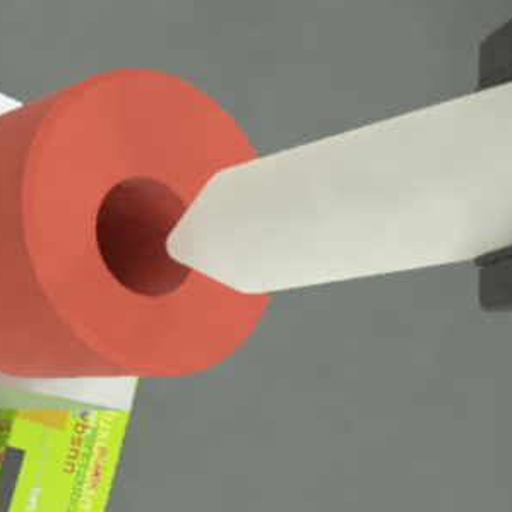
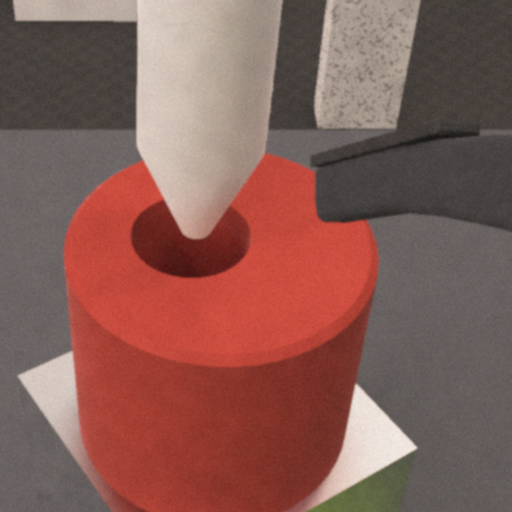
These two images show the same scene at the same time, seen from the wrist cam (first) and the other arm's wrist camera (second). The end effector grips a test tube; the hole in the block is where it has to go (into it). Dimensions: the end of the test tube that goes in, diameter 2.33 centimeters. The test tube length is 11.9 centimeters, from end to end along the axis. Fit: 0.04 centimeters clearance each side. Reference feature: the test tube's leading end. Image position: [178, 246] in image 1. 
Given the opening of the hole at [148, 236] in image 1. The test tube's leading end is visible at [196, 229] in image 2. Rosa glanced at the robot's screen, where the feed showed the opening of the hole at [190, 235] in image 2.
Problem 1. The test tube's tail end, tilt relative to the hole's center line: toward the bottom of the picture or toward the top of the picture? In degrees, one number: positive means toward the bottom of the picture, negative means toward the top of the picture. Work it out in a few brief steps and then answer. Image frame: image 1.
Tip at [178, 246]
50 mm back along its center line: [363, 203]
If it were straight, that would be at [364, 214]
The difference has a component of 10.6 px toward the top of the picture
At about 6.2 px/mm, that's 10.6 / 6.2 = 1.7 mm
Its tail end leans asin(1.7 / 50) = 2° that way, so its tip points toward the bottom of the picture
So: -2

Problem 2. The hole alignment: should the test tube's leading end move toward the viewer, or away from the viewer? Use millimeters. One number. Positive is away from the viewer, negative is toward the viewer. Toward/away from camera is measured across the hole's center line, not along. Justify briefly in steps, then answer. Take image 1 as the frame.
Image 1: tip at [178, 246], hole at [148, 236]
Image 2: tip at [196, 229], hole at [190, 235]
Let g be the gap along the axis, d the offset away from image 1's camera, and s the offset downward in image 1
s ≈ 2.9 mm
In image 1 it looks 5.3 mm out along the axis: 0.59 g + 0.81 d - 0.01 s = 5.3
In image 2 it looks 1.2 mm out along the axis: 0.73 g - 0.34 d - 0.59 s = 1.2
Solving: g = 5.3 mm, d = 2.7 mm
So: -2.7
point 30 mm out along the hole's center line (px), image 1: [247, 218]
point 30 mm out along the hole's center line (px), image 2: [193, 112]
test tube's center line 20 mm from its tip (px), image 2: [201, 145]
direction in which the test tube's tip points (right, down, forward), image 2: [-0.05, 0.70, 0.71]
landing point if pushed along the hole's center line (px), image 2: [195, 248]
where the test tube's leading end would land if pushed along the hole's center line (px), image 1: [162, 249]
